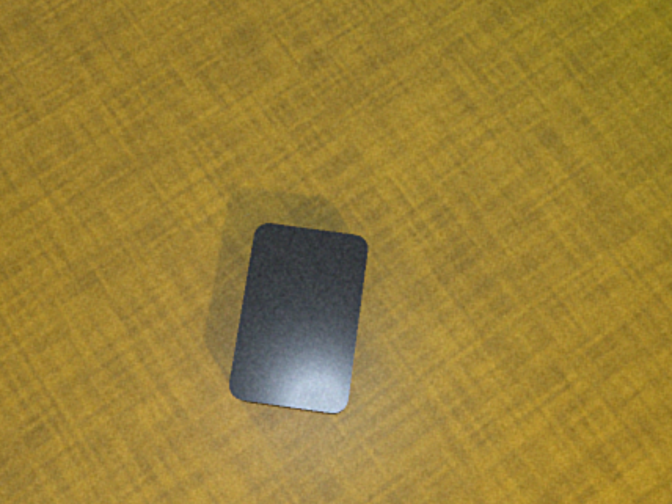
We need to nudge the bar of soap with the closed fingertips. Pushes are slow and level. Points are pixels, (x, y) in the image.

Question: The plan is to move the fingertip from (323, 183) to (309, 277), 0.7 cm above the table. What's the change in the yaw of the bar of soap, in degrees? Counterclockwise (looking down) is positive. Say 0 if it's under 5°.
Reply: 0
